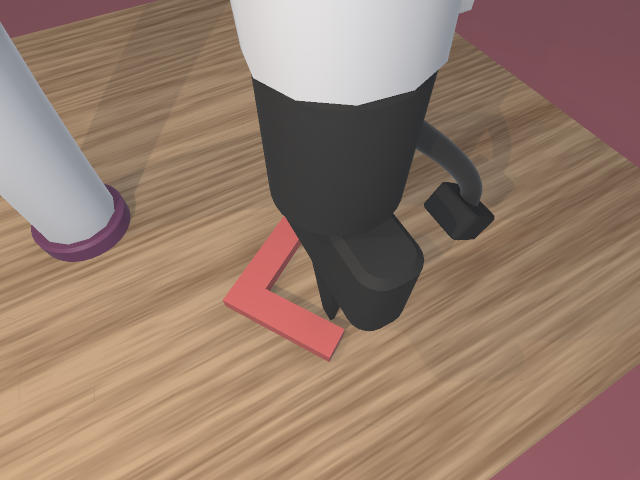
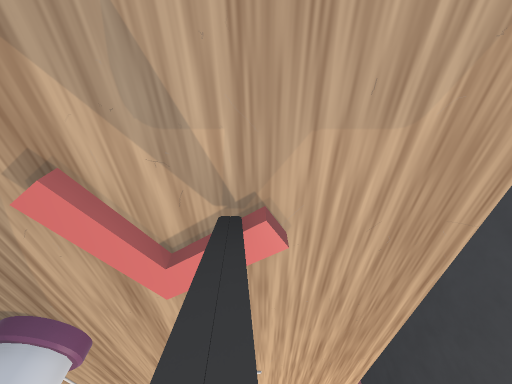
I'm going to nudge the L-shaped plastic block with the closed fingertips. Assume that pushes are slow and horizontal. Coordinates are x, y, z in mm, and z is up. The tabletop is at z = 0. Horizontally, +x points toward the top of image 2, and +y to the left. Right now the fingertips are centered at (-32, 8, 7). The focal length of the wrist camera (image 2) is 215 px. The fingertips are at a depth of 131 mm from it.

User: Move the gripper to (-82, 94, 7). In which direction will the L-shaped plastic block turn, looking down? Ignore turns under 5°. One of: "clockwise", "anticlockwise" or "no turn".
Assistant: no turn
